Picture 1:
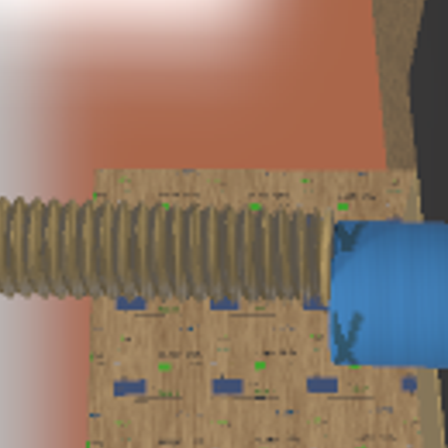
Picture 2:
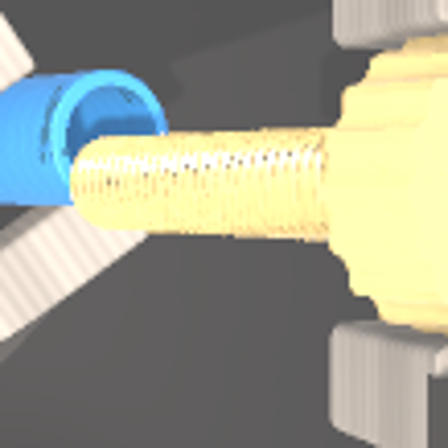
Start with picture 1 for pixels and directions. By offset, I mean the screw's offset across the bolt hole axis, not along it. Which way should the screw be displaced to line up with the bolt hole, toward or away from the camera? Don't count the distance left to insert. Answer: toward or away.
away

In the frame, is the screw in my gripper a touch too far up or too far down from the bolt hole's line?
up

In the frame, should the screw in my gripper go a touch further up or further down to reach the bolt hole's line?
down

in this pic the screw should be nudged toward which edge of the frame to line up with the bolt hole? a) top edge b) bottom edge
b
